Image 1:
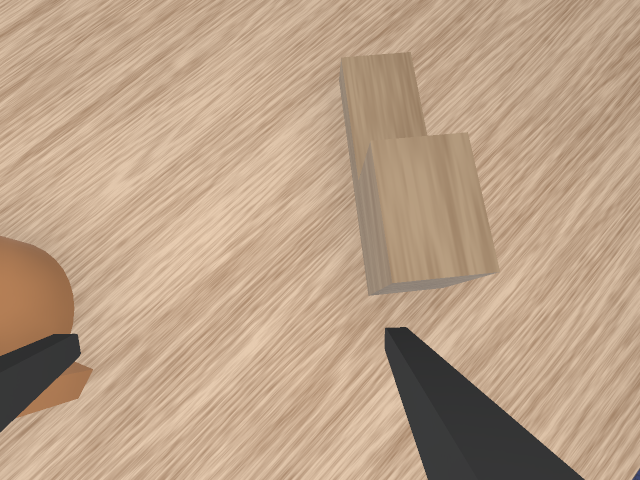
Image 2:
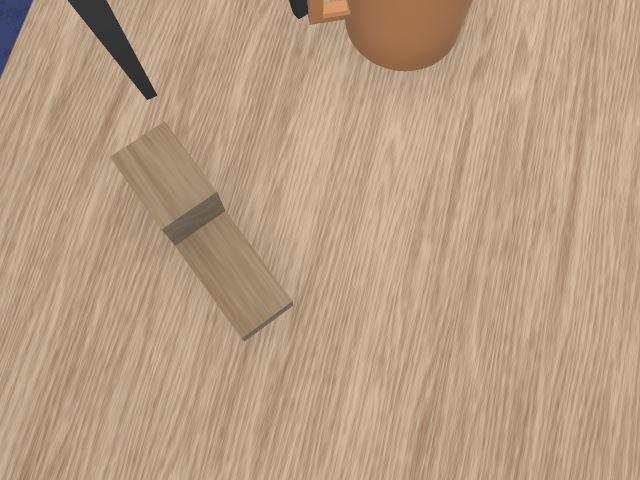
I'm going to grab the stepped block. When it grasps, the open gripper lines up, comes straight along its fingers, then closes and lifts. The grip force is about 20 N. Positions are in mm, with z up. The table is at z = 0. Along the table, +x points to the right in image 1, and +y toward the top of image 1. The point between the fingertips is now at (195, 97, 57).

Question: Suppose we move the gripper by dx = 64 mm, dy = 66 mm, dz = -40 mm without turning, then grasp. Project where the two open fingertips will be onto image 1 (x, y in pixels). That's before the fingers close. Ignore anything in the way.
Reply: (292, 196) and (494, 193)

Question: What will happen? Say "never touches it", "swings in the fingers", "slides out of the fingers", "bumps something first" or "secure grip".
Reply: secure grip

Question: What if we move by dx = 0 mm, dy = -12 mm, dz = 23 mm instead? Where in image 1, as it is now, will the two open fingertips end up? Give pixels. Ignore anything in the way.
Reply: (6, 401) and (405, 392)

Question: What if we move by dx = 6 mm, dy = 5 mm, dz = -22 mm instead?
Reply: (135, 326) and (388, 321)

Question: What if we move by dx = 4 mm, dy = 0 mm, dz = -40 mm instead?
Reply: (151, 338) and (376, 334)

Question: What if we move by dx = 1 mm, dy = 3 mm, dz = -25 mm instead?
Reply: (124, 333) and (373, 328)

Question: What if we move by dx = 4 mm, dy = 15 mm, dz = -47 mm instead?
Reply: (161, 304) and (371, 300)

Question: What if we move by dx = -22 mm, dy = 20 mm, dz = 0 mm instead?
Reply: (24, 281) and (318, 276)
